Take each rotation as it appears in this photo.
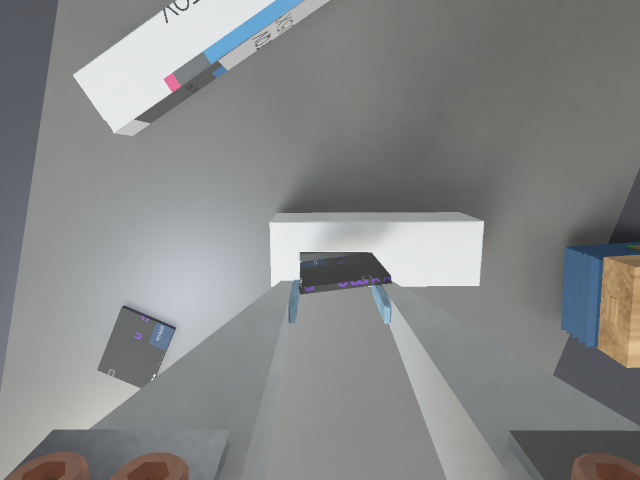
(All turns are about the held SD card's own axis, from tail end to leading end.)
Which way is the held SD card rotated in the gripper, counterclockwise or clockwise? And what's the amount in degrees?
Counterclockwise, 7°
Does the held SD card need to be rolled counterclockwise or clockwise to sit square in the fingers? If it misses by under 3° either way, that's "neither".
Clockwise
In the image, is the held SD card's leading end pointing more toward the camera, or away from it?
Away
